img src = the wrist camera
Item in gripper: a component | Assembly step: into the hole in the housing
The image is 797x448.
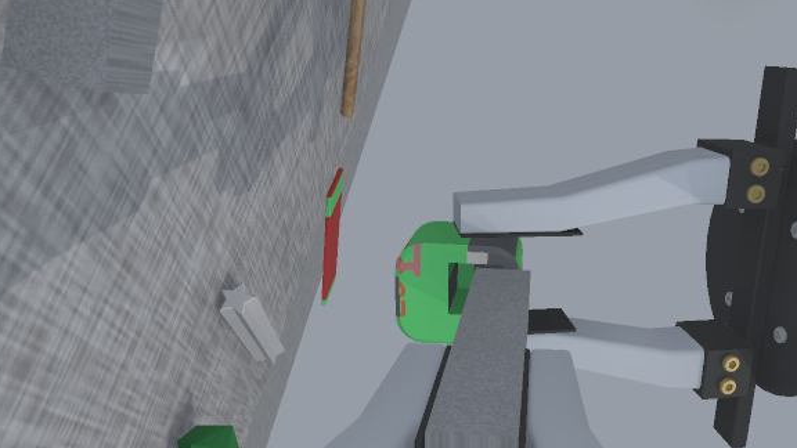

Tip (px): (502, 294)
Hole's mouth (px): (475, 289)
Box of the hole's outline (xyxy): [448, 262, 504, 316]
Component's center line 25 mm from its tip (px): (495, 333)
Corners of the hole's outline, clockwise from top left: (448, 262), (504, 265), (502, 316), (448, 314)
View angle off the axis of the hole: 21°
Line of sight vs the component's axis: 21°
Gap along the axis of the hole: 0.0 cm
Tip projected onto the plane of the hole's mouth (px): (502, 294)
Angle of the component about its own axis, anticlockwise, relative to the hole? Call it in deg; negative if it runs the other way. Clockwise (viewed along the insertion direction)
0
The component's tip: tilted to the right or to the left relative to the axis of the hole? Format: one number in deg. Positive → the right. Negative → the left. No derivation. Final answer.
0
